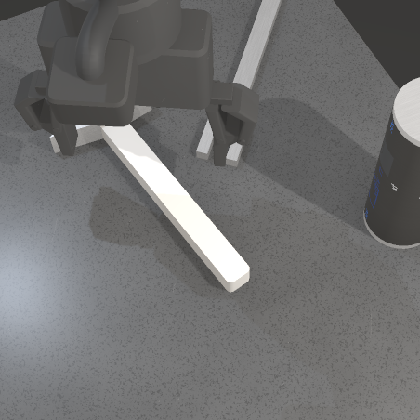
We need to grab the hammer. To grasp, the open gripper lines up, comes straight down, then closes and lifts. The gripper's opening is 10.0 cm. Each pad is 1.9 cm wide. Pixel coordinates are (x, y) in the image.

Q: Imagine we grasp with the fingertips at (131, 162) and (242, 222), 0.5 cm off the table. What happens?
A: A finger hits the hammer on the way in.
